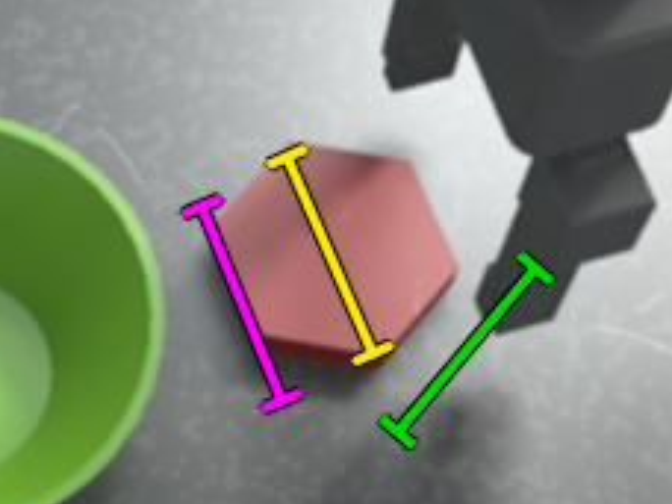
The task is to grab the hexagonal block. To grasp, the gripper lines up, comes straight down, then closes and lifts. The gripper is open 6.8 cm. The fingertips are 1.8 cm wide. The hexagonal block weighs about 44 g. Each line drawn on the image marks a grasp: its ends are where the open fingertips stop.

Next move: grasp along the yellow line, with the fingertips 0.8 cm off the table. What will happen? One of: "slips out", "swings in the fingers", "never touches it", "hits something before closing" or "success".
hits something before closing
